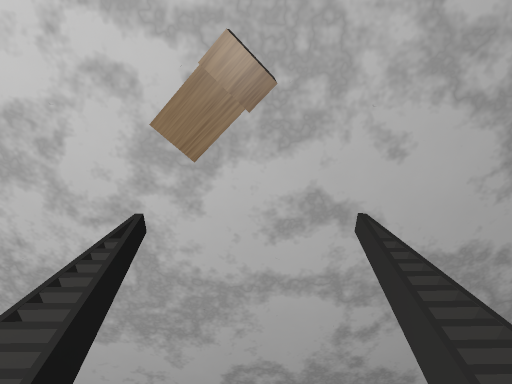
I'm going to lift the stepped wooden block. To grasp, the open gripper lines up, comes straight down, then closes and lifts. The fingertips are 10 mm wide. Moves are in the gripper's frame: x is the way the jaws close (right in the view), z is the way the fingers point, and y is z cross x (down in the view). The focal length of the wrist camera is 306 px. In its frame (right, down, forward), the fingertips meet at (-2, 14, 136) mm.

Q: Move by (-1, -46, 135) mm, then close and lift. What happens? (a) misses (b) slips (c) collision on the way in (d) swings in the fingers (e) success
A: e

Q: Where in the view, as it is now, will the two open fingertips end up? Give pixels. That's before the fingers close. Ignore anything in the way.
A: (188, 76) and (310, 77)

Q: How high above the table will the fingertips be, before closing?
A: 24 mm

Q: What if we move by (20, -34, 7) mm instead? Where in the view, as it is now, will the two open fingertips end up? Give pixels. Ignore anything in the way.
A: (186, 144) and (412, 144)

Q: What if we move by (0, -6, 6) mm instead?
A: (146, 203) and (354, 203)

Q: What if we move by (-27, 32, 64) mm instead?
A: (141, 211) and (281, 210)
